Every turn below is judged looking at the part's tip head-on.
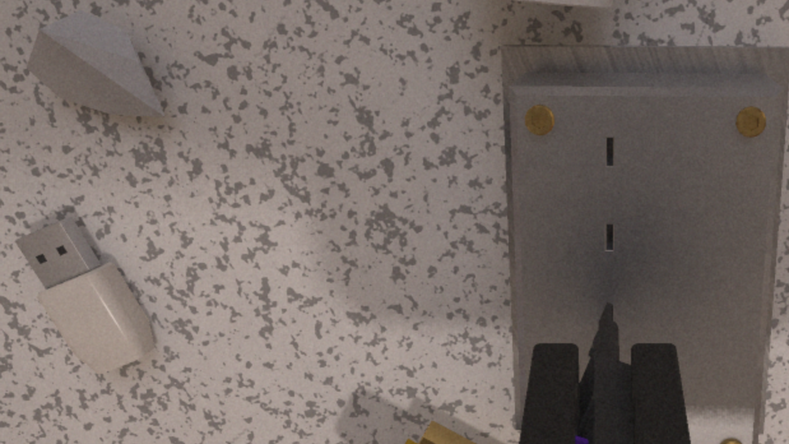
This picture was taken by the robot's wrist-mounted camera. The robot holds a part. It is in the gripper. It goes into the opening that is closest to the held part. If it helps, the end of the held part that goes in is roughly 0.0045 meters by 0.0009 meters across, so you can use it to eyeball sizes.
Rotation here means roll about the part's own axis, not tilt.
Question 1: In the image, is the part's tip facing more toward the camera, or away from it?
Away
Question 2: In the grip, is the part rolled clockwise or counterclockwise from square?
Counterclockwise
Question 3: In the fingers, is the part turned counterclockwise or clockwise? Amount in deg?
Counterclockwise, 21.1°
